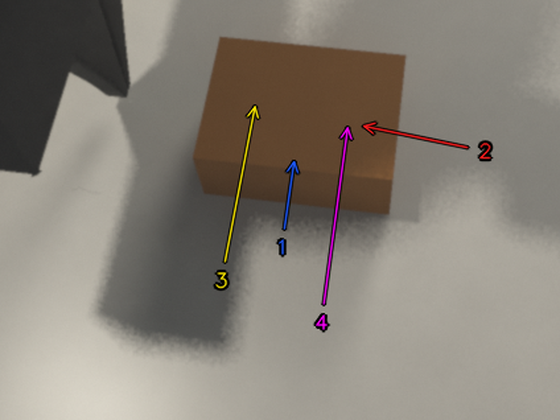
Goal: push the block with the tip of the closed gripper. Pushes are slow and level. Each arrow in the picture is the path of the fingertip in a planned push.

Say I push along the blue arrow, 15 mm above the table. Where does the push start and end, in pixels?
From (284, 229) to (294, 161)

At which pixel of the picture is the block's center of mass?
(304, 125)

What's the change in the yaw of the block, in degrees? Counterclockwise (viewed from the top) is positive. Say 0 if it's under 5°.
0
